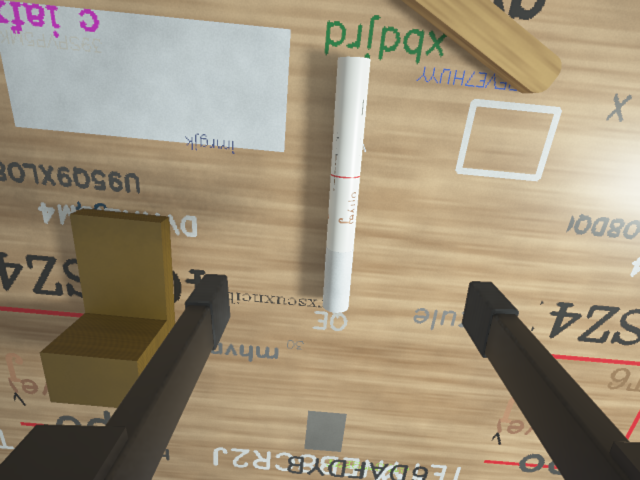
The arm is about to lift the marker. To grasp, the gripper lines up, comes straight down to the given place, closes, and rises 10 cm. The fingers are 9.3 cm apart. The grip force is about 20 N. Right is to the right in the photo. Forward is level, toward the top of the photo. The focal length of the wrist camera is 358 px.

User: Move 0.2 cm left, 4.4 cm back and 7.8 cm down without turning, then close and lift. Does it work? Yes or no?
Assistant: Yes
